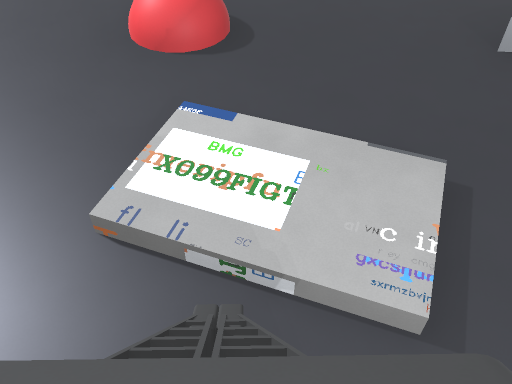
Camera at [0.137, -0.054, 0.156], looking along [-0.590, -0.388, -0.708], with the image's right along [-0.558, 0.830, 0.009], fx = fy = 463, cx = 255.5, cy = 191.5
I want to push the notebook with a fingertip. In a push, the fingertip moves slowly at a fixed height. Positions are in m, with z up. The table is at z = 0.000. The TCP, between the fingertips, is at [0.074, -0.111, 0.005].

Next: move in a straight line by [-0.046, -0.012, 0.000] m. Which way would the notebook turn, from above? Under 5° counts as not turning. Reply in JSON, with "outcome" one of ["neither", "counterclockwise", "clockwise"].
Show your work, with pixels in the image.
The push goes from [219, 322] to [261, 226].
In the image, it goes mostly up.
The center of mass is at [278, 194].
The push's line passes through the center of mass.
Pushing up, through the center of mass, slides it with almost no turn.
Answer: {"outcome": "neither"}

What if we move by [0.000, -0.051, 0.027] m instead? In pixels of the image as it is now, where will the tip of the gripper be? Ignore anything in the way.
[102, 212]
